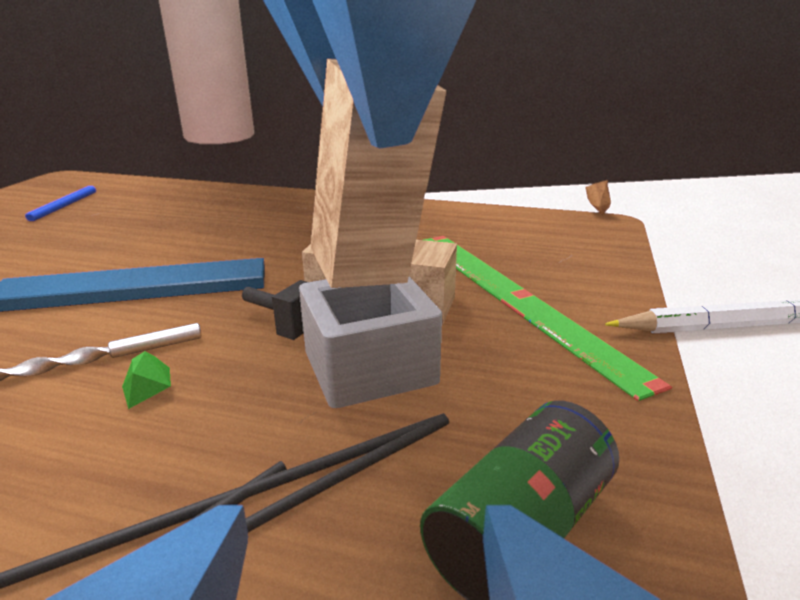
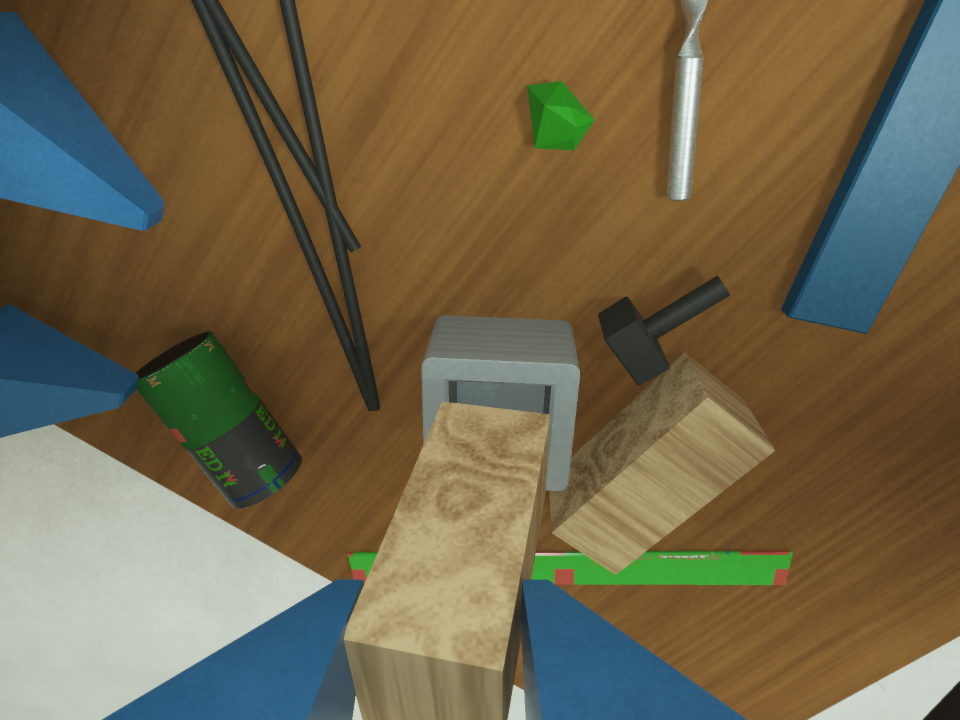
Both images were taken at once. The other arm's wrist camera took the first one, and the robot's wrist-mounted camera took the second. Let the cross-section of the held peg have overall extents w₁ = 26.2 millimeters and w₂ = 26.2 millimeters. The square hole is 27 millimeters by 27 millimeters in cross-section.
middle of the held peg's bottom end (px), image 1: (357, 264)
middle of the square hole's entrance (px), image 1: (367, 298)
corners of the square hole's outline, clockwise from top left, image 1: (320, 288), (390, 276), (417, 308), (340, 323)
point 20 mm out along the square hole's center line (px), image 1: (365, 245)
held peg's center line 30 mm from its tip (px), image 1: (369, 181)
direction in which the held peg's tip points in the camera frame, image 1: [-0.16, 0.83, 0.54]
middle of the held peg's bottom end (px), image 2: (495, 448)
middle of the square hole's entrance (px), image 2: (498, 428)
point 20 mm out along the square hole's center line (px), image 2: (494, 474)
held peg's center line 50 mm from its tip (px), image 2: (444, 632)
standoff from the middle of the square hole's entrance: 13 mm
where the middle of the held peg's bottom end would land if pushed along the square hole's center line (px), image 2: (497, 419)
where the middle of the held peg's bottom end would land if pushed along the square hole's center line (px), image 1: (359, 299)

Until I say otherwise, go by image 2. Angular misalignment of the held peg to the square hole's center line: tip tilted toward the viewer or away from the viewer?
toward

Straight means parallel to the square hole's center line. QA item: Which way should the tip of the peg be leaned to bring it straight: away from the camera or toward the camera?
The tip should be leaned 8° away from the camera.

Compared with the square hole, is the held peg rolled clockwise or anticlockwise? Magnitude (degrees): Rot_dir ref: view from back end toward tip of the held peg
anticlockwise, 1°

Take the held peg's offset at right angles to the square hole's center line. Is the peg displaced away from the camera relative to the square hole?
No

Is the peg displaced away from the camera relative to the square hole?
No

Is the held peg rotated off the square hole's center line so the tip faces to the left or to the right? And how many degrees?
right, 8°

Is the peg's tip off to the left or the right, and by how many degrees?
The right, 8°
